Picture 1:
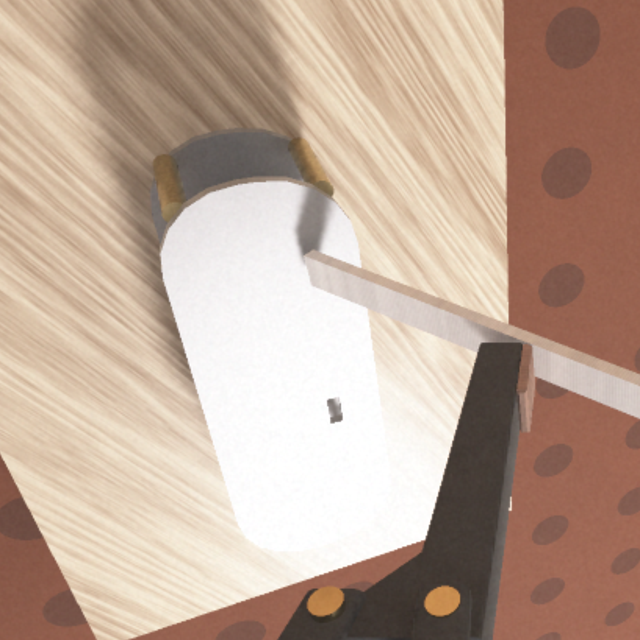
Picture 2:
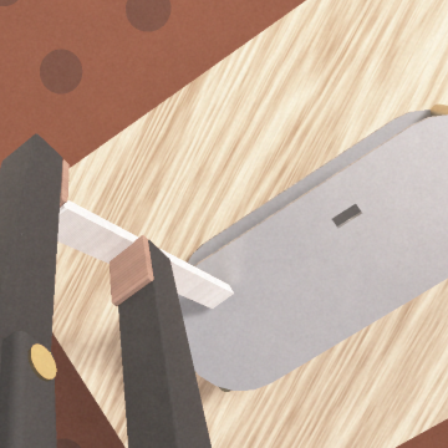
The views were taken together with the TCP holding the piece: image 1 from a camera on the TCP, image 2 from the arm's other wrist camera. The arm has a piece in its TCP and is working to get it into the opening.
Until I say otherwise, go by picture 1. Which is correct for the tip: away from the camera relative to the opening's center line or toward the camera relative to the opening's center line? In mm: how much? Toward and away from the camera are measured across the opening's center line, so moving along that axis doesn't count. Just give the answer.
Toward, 43 mm
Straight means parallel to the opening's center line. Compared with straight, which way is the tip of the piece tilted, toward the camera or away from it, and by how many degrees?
Toward the camera, 5.7°
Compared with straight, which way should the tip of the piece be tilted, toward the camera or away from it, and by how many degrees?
Away from the camera, 5.7°
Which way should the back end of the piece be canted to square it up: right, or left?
It should be canted left.
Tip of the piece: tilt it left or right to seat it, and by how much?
Right by 32.7°
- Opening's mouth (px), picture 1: (335, 410)
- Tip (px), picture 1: (311, 267)
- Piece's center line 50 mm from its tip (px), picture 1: (498, 341)
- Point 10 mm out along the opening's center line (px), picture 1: (344, 434)
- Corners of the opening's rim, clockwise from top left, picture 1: (326, 399), (339, 395), (343, 420), (330, 424)
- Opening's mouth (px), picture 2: (346, 216)
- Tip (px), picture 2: (221, 297)
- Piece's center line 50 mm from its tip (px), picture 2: (137, 257)
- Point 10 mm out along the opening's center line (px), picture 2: (350, 223)
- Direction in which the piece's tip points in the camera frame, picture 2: [0.49, 0.44, 0.75]
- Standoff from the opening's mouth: 2 mm
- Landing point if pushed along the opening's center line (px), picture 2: (221, 294)
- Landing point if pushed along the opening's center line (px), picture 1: (309, 262)
